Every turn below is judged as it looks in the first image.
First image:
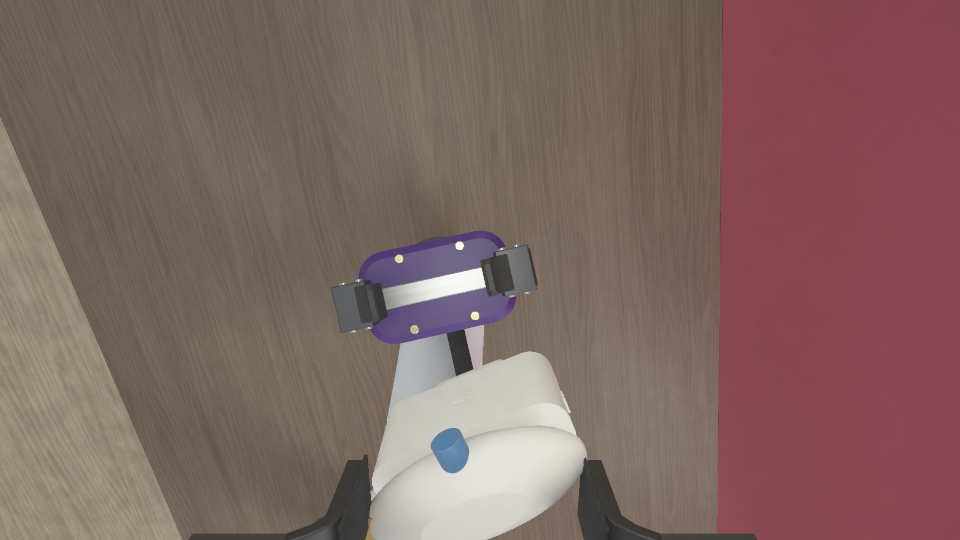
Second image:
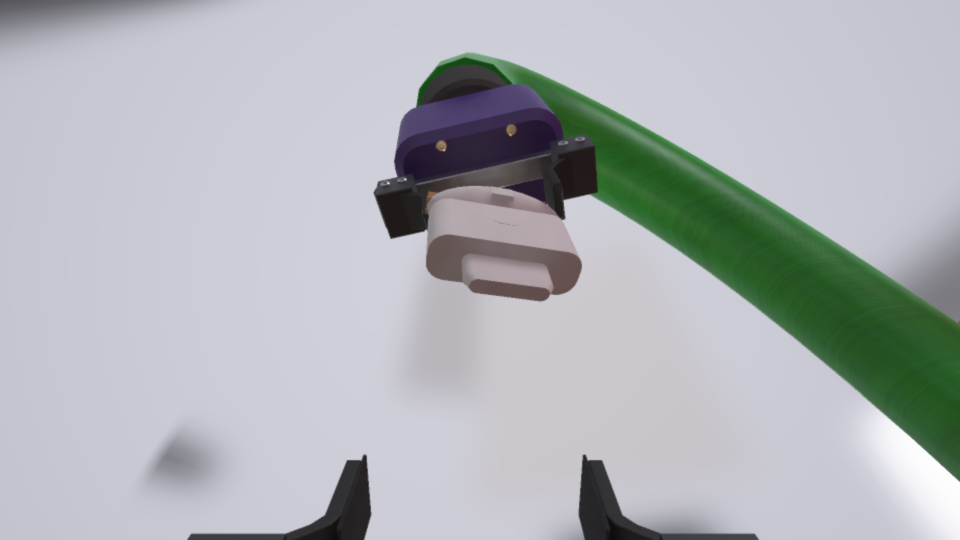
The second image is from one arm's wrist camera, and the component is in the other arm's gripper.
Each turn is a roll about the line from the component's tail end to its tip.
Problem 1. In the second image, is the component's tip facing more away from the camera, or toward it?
toward

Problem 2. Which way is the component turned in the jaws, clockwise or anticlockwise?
anticlockwise
